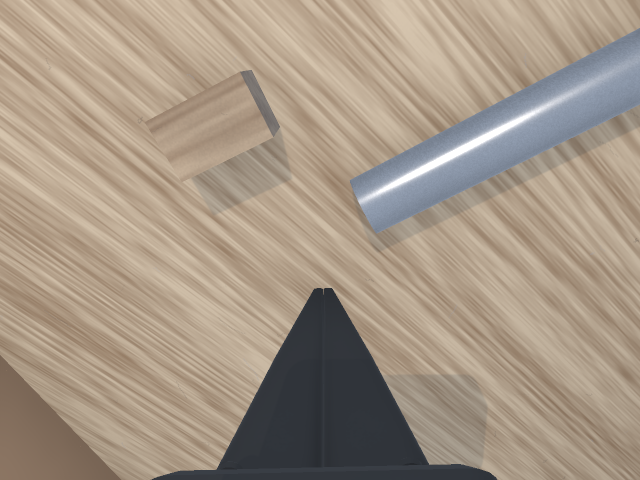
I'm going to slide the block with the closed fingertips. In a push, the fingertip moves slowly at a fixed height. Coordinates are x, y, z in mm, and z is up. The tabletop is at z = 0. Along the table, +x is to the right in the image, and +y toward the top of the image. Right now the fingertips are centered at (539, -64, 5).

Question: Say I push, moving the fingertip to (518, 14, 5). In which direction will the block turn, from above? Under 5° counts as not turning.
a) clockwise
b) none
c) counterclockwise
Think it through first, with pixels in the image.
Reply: The push goes from (323, 299) to (260, 97).
In the image, it goes mostly up.
The center of mass is at (217, 124). Projected to the push's height, it's at (221, 121).
The push's line passes right of the center of mass.
Pushing up, right of the center of mass, turns it counterclockwise.
Answer: c

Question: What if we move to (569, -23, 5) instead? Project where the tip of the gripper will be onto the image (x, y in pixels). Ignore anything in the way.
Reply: (403, 204)
